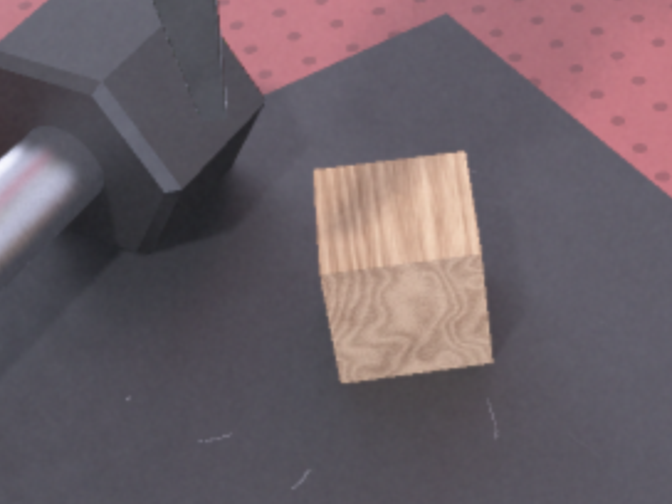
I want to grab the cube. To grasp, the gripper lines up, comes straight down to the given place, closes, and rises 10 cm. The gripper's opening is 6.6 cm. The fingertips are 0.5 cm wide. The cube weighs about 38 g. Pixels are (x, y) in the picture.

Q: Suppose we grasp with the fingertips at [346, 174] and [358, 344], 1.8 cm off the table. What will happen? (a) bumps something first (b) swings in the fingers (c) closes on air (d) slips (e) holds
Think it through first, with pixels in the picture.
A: Way in: clear.
The fingers overlap it by 2.2 cm from their tips.
Width at the pads: 4.0 cm
Once gripped, the pads press on it about 5° from head-on.
Weight: about 38 g
Center of mass: [403, 266], 1.3 cm horizontally from the middle of where it's gripped
The pads can hold that.
Answer: e
